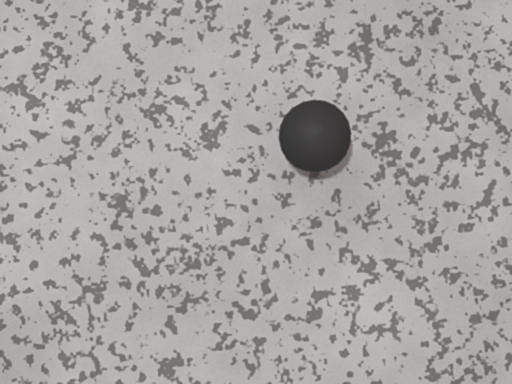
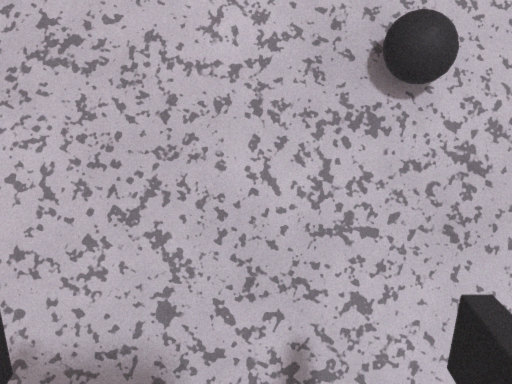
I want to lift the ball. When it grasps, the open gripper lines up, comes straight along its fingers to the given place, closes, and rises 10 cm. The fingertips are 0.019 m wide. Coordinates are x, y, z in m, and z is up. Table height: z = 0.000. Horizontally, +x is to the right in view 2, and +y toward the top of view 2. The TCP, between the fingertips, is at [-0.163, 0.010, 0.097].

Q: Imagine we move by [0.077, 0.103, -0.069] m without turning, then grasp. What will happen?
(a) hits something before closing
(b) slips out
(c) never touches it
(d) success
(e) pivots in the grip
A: b
